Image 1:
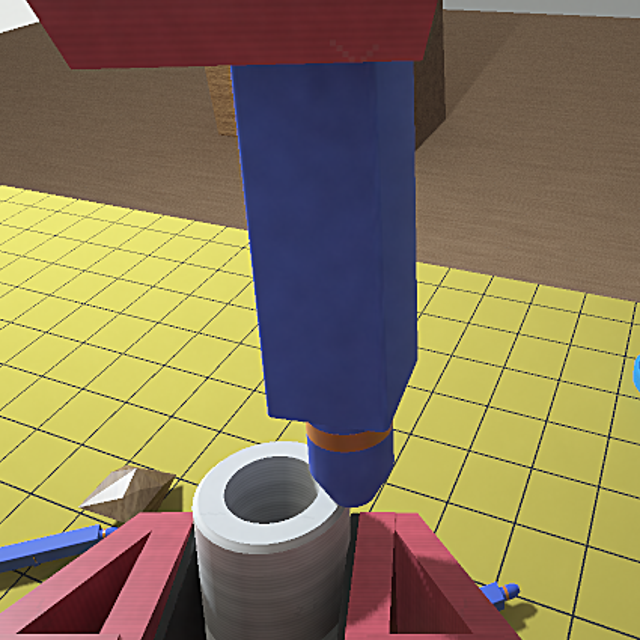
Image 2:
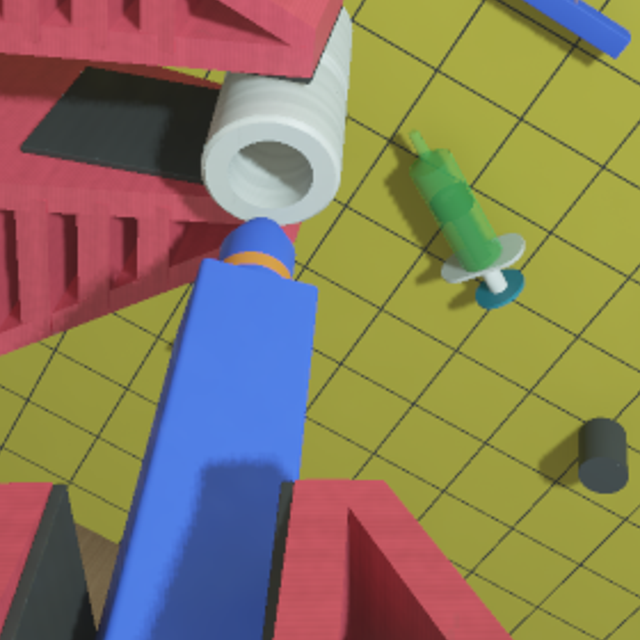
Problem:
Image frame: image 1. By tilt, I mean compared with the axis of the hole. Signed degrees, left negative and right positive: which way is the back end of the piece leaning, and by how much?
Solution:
-2°
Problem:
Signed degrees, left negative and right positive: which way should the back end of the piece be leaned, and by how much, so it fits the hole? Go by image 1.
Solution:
+2°
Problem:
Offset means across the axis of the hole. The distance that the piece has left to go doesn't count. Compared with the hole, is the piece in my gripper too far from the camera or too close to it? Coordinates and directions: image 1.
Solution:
It's too close to the camera.
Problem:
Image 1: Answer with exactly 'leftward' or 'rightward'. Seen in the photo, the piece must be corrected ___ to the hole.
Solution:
leftward
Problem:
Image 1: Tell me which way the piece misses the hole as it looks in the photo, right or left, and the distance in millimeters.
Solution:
Right, 6 millimeters
